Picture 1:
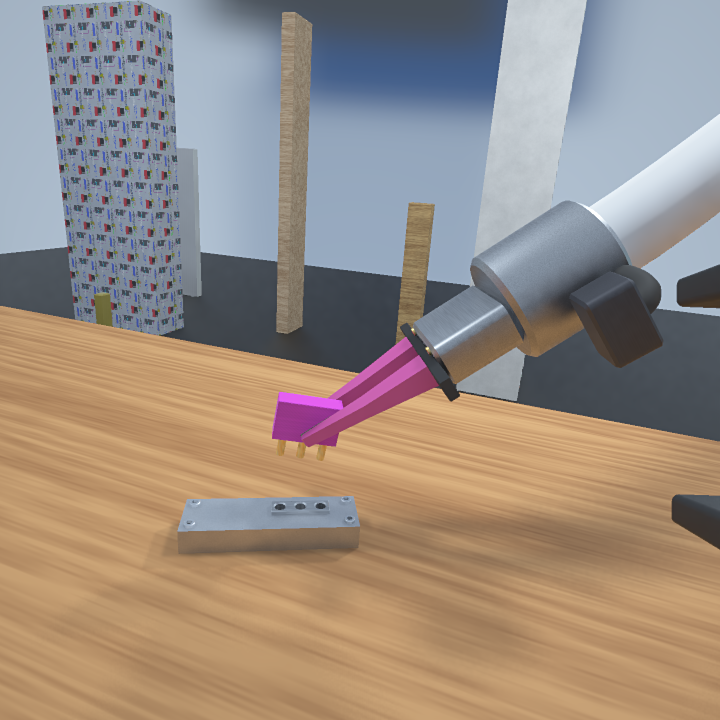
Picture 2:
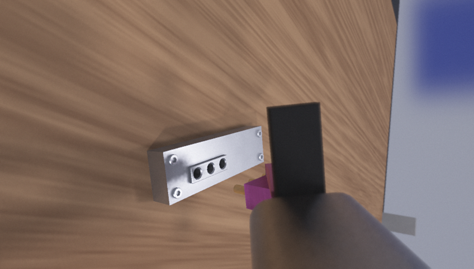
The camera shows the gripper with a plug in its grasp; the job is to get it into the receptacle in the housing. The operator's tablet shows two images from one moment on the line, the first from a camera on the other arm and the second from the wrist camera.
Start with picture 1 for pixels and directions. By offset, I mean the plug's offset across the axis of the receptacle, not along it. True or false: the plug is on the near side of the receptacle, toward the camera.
False

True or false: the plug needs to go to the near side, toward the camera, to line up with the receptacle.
True

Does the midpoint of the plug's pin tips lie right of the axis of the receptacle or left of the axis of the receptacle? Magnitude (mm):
Left, 1.3 mm

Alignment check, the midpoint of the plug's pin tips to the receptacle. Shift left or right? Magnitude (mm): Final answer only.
Right, 1.3 mm

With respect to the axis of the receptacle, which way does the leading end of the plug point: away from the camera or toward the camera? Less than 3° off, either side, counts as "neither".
neither

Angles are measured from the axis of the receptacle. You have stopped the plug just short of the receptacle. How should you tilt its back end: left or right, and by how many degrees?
Left, 8°

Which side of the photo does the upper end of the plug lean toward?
The right.

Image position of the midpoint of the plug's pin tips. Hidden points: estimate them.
(300, 456)

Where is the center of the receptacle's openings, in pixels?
(300, 505)

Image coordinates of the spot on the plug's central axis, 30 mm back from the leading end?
(309, 410)

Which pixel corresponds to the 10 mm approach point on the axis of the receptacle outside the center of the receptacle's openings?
(301, 491)

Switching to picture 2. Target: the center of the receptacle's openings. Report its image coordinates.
(211, 168)

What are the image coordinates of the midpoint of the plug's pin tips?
(250, 182)

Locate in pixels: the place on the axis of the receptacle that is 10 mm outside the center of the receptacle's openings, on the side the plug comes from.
(222, 169)

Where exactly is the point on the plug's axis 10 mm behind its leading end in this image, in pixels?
(263, 185)

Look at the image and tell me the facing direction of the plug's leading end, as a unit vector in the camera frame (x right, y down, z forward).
[-0.70, -0.02, 0.71]

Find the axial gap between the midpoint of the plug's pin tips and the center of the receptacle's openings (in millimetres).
29.7 mm

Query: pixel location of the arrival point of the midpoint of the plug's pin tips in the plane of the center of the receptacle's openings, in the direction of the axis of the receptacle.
(213, 177)

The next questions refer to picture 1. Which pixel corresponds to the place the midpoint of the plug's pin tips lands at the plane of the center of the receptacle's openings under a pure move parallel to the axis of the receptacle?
(298, 499)

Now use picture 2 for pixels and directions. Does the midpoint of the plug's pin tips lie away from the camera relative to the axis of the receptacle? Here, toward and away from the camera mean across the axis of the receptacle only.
Yes

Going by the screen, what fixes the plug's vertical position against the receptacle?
Bring it higher

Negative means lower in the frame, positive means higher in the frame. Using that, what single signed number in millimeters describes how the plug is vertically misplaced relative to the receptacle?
-5.4 mm
